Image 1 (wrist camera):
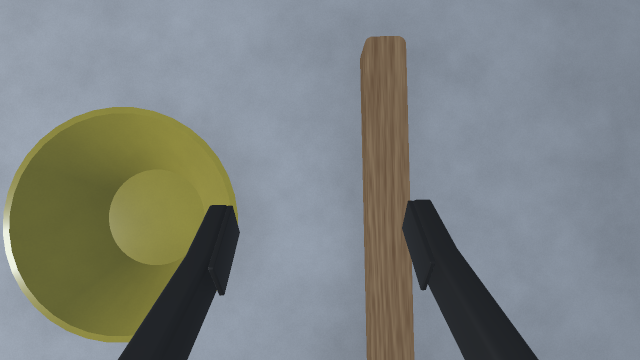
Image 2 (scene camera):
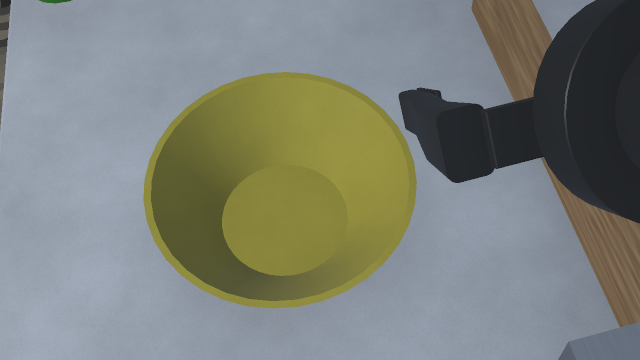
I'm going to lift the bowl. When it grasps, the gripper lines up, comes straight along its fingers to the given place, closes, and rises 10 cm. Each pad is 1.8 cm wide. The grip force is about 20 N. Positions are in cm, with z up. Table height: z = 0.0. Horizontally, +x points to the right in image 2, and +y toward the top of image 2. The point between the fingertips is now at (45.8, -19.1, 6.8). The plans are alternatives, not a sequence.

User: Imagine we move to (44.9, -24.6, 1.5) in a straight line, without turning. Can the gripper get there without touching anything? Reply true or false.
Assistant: false

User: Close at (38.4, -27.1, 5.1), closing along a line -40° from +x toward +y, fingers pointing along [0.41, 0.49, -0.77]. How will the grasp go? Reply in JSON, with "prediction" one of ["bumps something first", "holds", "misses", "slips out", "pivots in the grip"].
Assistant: {"prediction": "misses"}

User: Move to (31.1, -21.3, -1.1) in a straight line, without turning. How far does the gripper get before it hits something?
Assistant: About 9.7 cm
